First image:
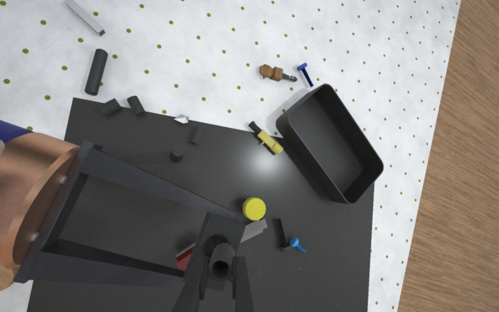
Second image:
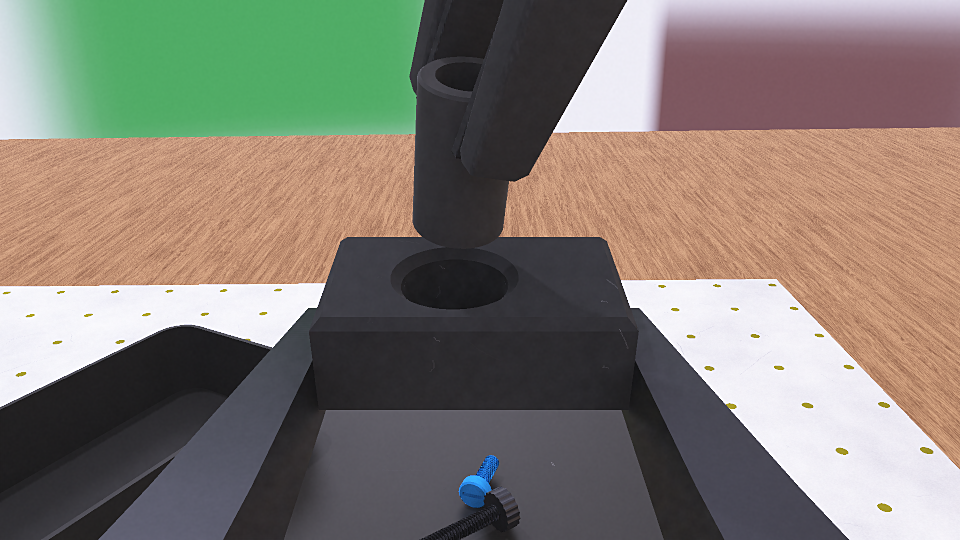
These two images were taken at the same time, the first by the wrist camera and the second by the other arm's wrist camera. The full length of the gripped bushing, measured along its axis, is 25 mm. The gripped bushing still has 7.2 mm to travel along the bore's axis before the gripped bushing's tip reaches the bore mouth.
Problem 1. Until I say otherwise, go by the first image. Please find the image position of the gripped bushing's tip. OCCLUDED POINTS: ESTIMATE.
(223, 254)

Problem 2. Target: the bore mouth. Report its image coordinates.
(216, 248)

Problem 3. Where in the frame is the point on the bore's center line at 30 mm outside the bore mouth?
(220, 263)

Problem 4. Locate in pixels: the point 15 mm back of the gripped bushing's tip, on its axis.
(221, 262)

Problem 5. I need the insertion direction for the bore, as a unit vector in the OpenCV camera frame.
[-0.22, 0.10, 0.97]

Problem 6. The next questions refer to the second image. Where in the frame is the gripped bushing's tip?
(458, 221)

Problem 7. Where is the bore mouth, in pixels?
(454, 275)

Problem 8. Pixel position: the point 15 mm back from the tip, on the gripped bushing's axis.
(464, 138)

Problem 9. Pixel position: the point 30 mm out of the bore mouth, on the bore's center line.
(451, 88)

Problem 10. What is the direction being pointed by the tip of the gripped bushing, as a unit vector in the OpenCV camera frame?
[-0.08, 0.78, 0.62]

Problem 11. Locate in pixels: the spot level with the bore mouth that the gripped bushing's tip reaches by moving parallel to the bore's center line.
(458, 261)

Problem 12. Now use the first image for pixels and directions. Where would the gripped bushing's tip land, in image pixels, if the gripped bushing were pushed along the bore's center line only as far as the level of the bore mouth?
(222, 251)

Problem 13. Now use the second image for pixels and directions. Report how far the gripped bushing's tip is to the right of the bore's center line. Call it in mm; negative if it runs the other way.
0.7

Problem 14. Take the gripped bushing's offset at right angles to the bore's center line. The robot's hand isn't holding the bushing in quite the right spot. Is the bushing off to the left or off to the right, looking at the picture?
It's off to the right.

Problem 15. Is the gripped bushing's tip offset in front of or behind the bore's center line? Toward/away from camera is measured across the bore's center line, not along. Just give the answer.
behind

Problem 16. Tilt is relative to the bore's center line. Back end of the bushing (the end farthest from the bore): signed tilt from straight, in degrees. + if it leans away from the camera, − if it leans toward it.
-9.8°

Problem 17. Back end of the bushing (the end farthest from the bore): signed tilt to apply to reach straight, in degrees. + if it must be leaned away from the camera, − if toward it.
9.8°

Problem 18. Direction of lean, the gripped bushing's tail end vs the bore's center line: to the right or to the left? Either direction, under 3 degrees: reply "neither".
right

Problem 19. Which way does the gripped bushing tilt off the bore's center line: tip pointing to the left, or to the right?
left
